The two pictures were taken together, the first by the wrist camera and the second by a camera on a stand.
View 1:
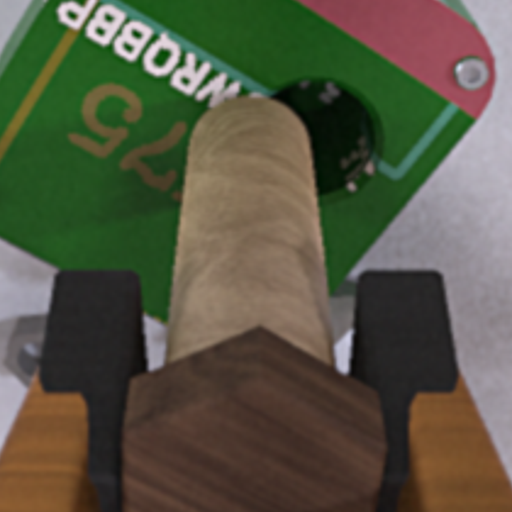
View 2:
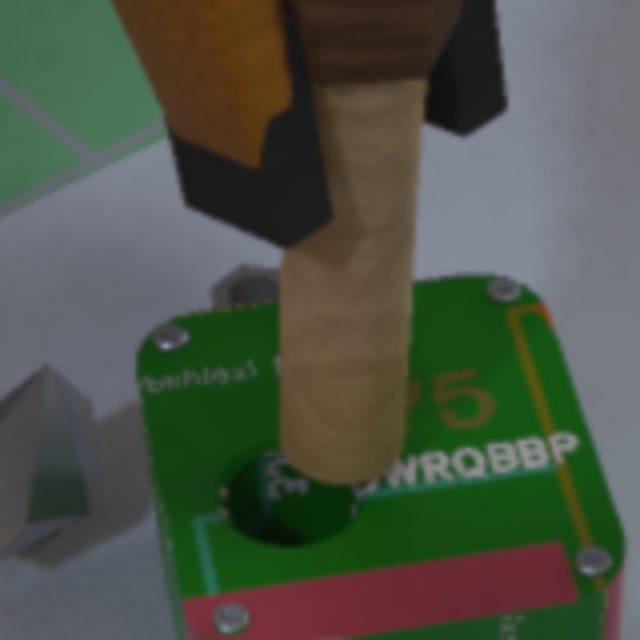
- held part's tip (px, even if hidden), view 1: (249, 146)
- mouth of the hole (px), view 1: (312, 143)
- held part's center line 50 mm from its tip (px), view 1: (249, 342)
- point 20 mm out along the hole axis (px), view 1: (325, 214)
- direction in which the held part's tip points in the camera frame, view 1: [0.00, -0.54, 0.84]
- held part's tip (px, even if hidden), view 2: (341, 449)
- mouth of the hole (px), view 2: (291, 491)
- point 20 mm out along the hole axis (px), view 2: (282, 377)
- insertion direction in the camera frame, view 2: [-0.01, 0.56, 0.83]
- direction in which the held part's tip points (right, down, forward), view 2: [-0.07, 0.54, 0.84]
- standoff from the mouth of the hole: 1.9 mm
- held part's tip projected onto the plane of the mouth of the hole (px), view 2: (341, 459)
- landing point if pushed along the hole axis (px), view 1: (249, 140)

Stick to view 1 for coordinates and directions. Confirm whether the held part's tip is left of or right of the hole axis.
left

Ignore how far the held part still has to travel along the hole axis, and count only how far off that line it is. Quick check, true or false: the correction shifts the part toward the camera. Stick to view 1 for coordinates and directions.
False

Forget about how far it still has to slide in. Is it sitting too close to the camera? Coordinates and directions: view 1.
Yes

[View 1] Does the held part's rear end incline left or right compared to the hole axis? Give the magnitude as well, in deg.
left, 1 deg

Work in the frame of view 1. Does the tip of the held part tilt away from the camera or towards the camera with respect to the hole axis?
away

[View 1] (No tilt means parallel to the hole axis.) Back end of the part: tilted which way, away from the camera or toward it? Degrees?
Toward the camera, 4°

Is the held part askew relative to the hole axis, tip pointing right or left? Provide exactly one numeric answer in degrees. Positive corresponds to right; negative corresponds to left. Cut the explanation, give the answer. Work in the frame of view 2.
-3

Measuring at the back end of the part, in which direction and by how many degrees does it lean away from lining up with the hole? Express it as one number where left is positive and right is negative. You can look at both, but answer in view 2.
-3°
